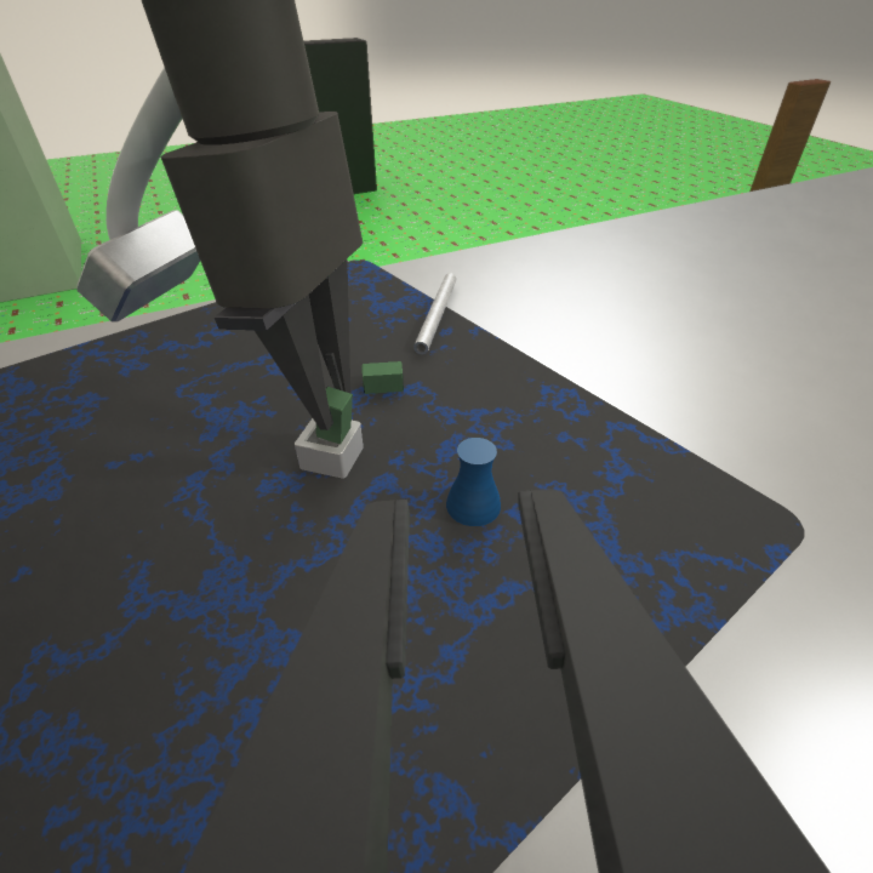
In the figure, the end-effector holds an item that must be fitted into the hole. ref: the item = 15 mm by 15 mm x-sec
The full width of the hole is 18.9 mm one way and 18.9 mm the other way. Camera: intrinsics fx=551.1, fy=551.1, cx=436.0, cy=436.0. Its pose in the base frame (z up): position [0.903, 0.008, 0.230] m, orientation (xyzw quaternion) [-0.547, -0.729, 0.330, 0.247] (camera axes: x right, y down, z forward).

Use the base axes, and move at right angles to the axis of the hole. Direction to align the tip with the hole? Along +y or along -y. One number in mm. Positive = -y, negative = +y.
4
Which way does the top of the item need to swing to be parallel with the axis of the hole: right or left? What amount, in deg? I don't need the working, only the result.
7° left
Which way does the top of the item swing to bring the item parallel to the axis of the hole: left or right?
left
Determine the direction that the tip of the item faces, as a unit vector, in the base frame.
[-0.04, -0.16, -0.99]
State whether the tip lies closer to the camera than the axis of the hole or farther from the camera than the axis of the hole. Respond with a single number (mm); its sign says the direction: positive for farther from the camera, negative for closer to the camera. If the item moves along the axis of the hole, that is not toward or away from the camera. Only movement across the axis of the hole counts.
-3
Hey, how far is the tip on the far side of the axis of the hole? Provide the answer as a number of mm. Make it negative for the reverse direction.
-3
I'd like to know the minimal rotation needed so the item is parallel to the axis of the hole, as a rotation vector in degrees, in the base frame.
[9, -2, 0]
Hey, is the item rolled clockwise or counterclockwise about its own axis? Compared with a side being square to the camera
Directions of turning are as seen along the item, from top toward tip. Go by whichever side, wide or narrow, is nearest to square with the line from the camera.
clockwise
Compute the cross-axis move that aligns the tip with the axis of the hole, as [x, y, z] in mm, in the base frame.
[-0.6, -4.2, 0.0]
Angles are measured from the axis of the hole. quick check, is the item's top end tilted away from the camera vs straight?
no
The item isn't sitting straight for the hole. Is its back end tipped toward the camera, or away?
Toward
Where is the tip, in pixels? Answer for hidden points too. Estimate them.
(333, 432)
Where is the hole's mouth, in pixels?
(328, 432)
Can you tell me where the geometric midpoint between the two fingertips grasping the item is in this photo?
(336, 414)
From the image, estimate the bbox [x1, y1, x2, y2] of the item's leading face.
[317, 421, 349, 444]
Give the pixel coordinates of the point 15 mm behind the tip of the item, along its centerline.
(334, 414)
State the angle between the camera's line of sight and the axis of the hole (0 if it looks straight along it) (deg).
50
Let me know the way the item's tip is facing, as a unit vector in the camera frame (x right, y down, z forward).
[-0.14, 0.69, 0.71]
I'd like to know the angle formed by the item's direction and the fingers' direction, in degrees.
17
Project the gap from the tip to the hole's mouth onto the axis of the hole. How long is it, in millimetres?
2 mm
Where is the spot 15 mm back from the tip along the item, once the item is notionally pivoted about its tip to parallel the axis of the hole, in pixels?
(330, 412)
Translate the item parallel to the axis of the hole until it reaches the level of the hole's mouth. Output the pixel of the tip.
(334, 434)
